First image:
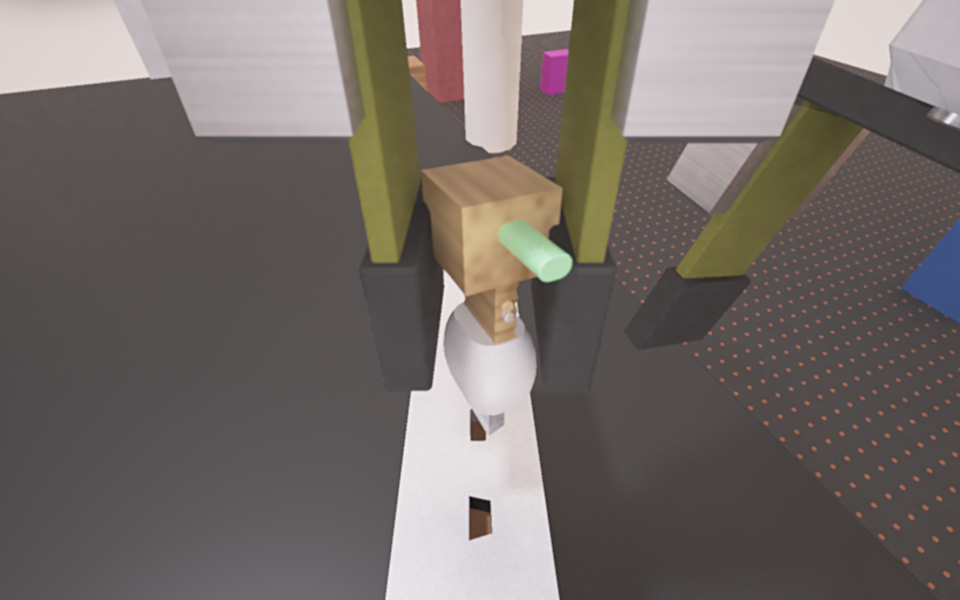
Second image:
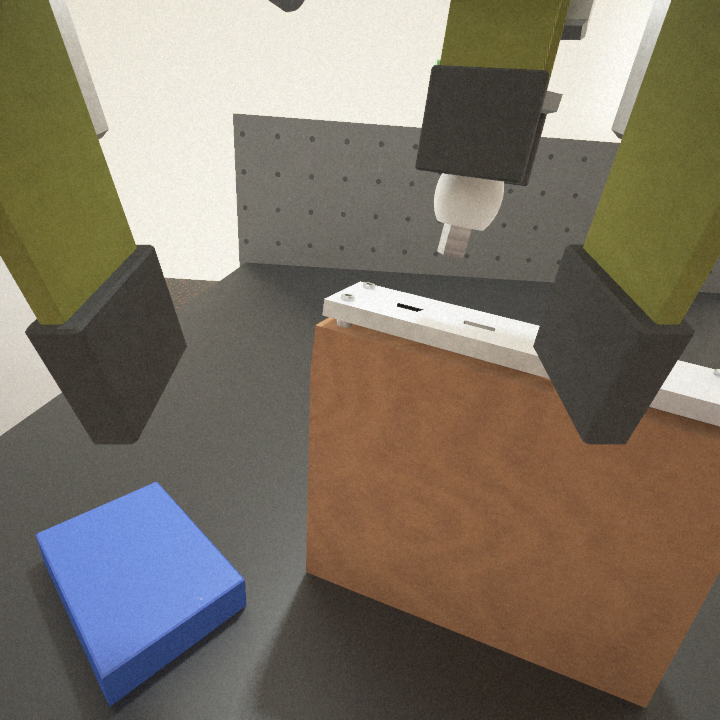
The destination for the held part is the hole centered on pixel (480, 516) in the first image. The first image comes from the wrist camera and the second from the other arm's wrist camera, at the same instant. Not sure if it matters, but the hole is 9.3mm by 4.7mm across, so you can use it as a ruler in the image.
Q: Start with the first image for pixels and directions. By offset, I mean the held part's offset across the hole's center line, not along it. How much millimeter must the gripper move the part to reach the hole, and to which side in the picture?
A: 1.8 mm to the left

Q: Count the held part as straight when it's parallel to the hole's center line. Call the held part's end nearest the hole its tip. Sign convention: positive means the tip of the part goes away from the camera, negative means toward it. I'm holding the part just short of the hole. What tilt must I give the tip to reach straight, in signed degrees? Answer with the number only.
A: 2

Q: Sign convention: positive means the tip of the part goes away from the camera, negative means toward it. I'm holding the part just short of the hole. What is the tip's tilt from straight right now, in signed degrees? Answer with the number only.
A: -2

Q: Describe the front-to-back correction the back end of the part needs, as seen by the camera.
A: Leaning toward the camera

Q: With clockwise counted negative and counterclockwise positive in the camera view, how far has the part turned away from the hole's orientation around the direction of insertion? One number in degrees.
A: +24°

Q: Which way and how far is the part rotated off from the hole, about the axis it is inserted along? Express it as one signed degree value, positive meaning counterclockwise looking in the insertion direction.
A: +24°

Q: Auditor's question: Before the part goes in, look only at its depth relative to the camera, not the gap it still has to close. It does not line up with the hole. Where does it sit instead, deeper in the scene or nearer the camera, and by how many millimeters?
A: Deeper in the scene, 9.7 mm

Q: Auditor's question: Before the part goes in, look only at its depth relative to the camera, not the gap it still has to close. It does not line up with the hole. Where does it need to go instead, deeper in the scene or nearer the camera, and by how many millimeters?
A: Nearer the camera, 9.7 mm
